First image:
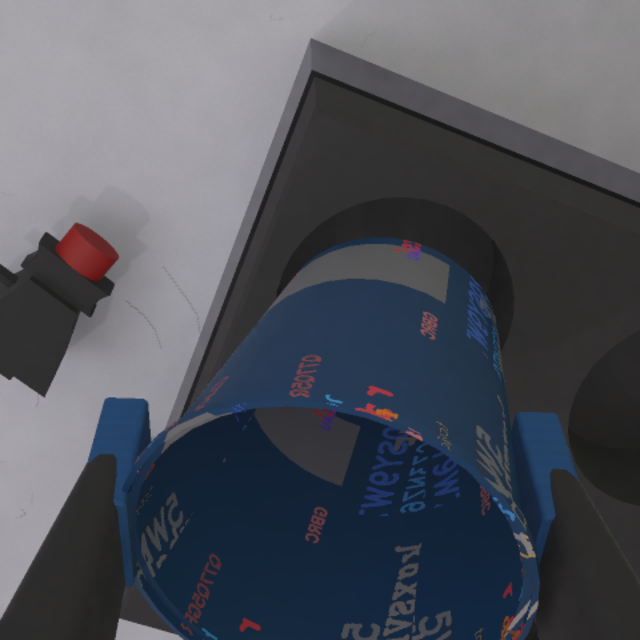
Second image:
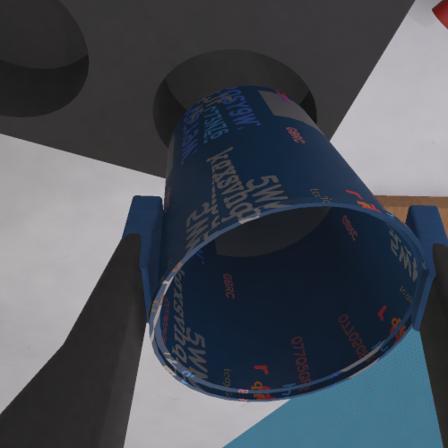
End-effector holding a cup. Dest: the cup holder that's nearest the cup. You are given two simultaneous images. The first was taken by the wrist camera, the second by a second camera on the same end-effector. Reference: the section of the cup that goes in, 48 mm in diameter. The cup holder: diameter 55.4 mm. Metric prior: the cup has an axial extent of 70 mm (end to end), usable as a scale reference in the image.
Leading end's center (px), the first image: [386, 336]
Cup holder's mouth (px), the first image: [394, 313]
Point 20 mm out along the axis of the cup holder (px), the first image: [401, 352]
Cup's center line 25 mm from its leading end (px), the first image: [367, 405]
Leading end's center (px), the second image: [242, 151]
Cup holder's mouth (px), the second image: [235, 119]
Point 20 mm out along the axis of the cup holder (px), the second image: [232, 159]
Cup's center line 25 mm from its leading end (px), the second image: [257, 199]
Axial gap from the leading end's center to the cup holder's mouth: 14.8 mm
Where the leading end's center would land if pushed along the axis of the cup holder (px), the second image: [244, 122]
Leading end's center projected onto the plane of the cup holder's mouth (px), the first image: [381, 308]
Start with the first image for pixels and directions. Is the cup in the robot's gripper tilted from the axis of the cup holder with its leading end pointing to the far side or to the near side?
Near side
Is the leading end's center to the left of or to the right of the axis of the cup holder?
Left
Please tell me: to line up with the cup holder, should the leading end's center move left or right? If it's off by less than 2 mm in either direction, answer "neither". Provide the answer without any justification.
Right
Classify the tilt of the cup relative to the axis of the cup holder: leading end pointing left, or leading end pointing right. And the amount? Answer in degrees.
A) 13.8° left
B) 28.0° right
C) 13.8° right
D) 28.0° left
C
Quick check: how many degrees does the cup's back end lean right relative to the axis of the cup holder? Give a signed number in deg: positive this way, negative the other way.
-13.8
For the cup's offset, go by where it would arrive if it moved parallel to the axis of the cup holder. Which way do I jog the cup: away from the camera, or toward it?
away
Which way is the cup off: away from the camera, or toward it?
toward
